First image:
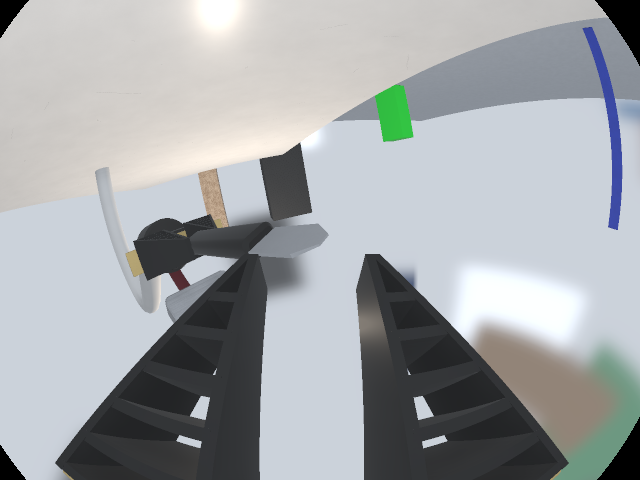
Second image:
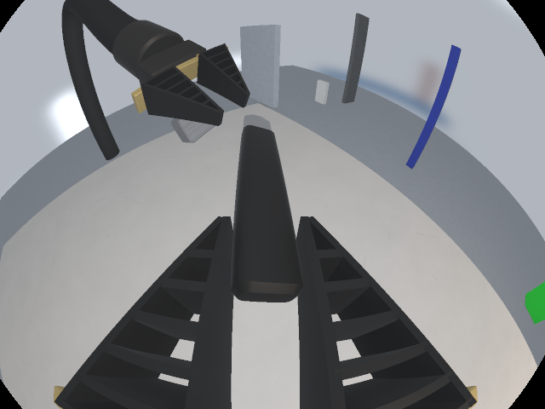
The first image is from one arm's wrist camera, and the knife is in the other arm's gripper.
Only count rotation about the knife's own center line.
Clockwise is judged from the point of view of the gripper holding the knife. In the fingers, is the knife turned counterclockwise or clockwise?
Clockwise
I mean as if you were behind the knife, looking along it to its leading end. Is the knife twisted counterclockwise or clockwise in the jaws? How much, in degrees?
Clockwise, 17.9°
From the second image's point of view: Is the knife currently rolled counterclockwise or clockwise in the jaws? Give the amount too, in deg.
Clockwise, 17.9°
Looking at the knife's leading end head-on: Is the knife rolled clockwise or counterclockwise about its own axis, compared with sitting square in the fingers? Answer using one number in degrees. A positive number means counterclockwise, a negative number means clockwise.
17.9
